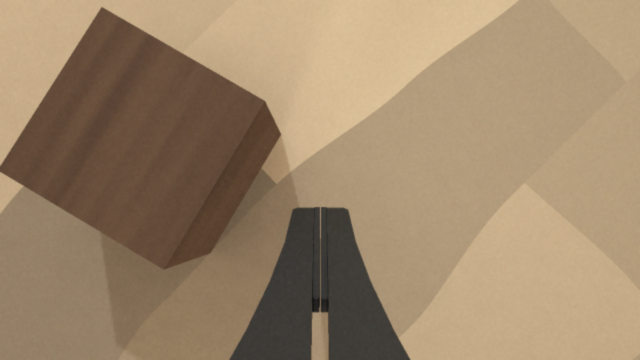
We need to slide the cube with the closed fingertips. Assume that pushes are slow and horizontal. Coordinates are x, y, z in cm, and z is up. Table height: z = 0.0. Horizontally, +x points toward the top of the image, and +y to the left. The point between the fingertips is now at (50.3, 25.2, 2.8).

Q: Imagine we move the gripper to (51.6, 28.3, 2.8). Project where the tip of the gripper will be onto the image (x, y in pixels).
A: (215, 169)

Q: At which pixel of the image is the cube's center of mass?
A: (164, 149)

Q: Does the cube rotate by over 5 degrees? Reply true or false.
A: false

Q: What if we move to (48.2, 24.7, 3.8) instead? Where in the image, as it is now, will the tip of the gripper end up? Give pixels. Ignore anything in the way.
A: (340, 292)

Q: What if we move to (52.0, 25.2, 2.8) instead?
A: (320, 157)
